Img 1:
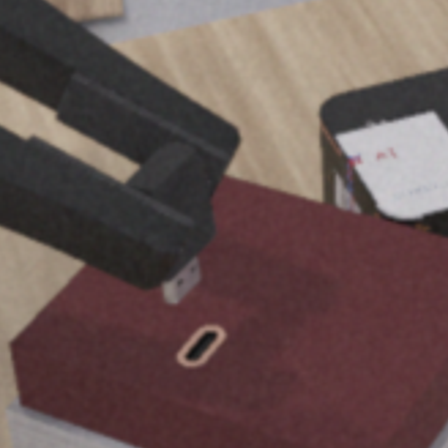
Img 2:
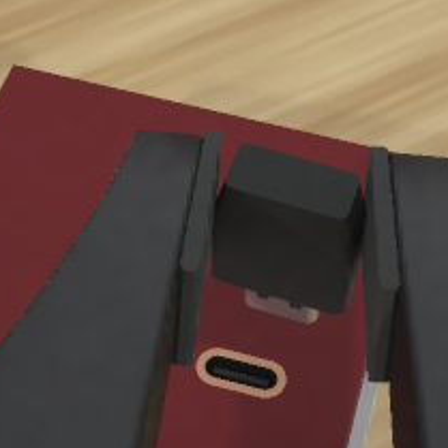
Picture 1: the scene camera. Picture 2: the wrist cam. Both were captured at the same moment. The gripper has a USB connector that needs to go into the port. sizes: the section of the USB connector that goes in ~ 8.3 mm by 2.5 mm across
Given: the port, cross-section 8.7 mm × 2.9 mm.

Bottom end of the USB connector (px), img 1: (183, 289)
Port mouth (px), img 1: (201, 346)
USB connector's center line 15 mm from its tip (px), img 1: (169, 214)
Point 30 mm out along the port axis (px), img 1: (187, 202)
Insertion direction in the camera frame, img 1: [0.08, 0.77, 0.63]
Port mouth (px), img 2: (241, 372)
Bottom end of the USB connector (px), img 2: (281, 306)
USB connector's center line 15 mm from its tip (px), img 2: (288, 232)
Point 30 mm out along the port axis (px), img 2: (252, 218)
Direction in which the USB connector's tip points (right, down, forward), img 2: [-0.06, 0.68, 0.73]
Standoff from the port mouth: 15.2 mm
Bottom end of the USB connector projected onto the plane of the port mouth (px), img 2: (273, 379)
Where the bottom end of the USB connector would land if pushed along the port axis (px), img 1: (190, 360)
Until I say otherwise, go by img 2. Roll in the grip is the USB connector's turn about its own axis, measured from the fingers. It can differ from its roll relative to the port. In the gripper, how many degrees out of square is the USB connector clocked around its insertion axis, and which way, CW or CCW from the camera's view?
14° CW
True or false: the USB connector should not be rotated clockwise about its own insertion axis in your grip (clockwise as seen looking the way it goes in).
True
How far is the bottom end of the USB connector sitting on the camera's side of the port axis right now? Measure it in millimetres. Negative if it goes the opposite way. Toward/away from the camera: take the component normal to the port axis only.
0.5
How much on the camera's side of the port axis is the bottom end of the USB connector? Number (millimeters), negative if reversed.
0.5
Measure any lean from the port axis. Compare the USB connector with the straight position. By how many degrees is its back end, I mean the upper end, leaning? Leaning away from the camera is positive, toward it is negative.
-4°
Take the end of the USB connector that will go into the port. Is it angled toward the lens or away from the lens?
Away from the lens
